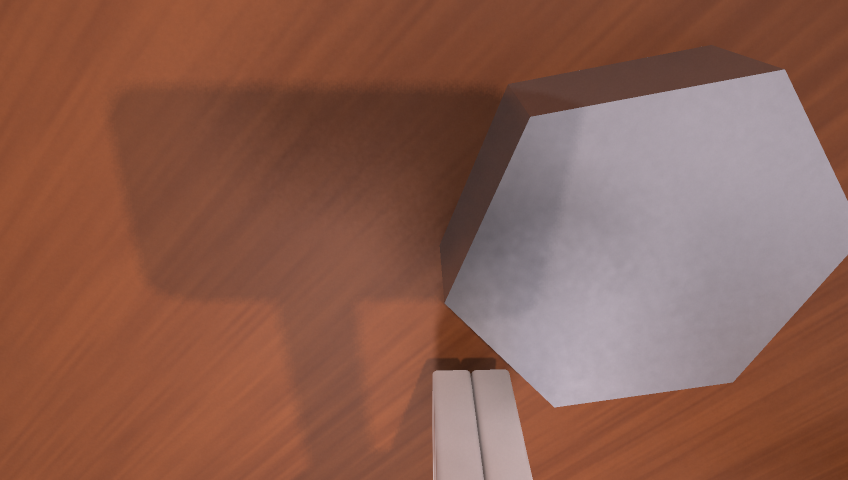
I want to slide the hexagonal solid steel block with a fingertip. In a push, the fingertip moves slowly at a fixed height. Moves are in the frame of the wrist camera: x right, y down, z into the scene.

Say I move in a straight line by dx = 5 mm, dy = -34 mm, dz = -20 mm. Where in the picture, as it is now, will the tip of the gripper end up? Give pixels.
[508, 242]

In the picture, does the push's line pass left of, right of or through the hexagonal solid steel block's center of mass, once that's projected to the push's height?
Left of it

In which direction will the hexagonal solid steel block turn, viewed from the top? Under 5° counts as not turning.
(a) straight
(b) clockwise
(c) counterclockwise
b
